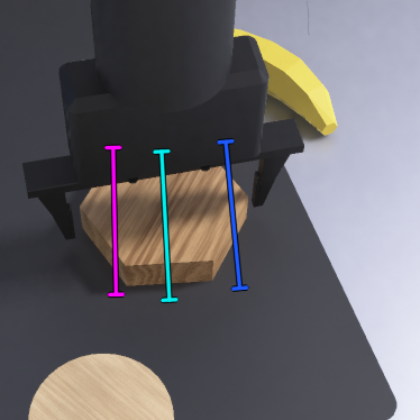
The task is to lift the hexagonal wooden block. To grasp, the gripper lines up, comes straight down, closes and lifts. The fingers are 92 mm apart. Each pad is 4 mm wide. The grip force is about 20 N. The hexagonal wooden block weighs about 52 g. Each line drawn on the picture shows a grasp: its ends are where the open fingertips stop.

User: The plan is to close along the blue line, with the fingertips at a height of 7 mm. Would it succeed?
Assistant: No.
